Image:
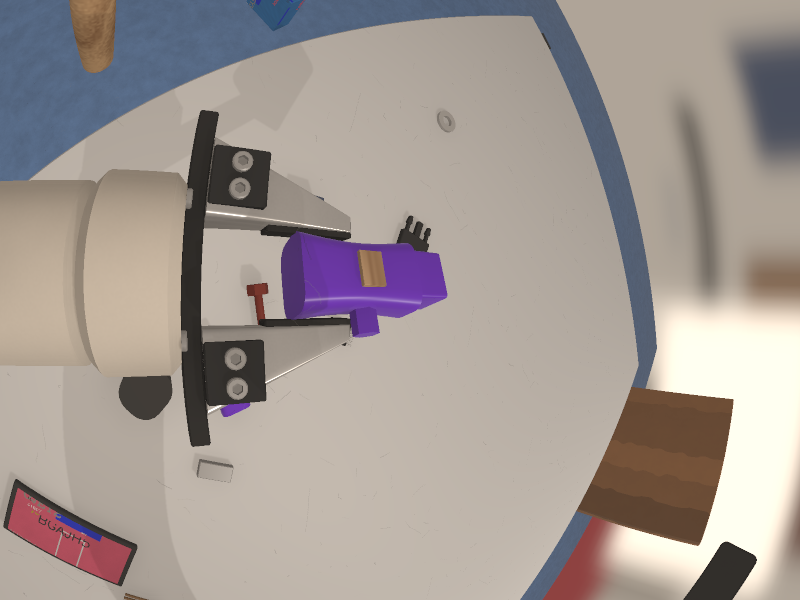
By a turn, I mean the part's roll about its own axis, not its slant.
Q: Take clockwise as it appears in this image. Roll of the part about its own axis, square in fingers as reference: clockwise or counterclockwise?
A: counterclockwise
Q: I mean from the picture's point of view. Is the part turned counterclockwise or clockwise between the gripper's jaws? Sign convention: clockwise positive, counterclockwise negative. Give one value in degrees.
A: -16.4
